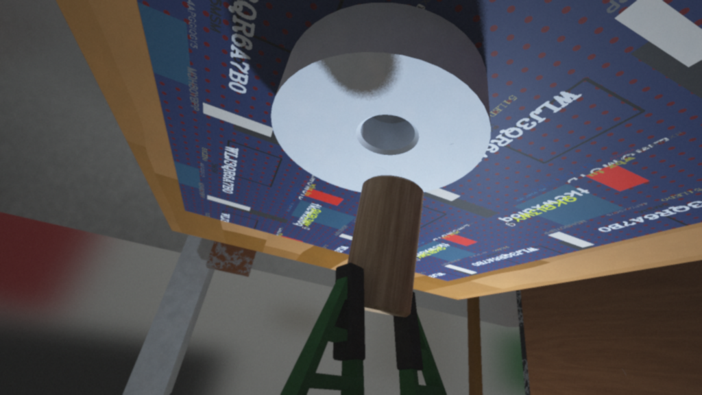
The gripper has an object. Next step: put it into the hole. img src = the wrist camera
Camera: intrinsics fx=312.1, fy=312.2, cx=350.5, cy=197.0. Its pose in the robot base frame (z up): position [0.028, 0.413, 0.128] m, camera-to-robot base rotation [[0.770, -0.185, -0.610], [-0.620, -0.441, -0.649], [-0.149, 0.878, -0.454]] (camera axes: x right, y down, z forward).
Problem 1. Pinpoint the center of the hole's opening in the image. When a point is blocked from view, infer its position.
[387, 136]

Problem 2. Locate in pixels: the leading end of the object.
[393, 187]

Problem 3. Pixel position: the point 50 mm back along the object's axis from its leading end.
[374, 308]

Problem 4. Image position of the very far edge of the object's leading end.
[391, 198]

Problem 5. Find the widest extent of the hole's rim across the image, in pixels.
55 px

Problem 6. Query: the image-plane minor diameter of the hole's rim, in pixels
35 px

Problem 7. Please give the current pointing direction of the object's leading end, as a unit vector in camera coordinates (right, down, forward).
[0.19, -0.91, 0.36]

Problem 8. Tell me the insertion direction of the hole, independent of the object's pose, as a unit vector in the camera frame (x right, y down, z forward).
[0.15, -0.88, 0.45]

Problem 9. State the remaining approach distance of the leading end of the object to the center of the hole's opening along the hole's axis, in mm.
30.5 mm

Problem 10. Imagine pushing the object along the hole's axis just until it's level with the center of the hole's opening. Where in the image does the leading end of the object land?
[398, 132]

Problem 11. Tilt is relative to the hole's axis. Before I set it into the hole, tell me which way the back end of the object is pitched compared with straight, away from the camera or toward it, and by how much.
Away from the camera by 5.6°

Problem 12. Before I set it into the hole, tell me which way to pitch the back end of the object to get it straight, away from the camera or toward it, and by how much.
Toward the camera by 5.6°

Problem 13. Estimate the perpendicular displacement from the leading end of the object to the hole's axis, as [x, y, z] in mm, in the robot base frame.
[-6.6, 0.0, 0.0]

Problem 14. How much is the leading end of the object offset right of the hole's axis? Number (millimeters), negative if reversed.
5.3

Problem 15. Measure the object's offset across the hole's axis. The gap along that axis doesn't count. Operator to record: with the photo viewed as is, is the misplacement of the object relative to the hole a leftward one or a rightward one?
Rightward

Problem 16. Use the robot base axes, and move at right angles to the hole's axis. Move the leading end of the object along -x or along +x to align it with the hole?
-x

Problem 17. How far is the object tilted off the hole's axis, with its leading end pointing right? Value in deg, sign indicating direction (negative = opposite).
2.5

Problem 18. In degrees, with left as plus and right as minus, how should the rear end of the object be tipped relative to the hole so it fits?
-2.5°

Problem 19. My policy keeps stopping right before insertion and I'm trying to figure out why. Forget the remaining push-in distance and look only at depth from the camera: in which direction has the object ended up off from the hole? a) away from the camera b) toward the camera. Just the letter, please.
b

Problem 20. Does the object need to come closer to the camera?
No.

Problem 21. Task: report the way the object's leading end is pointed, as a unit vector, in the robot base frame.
[0.09, 0.05, -0.99]
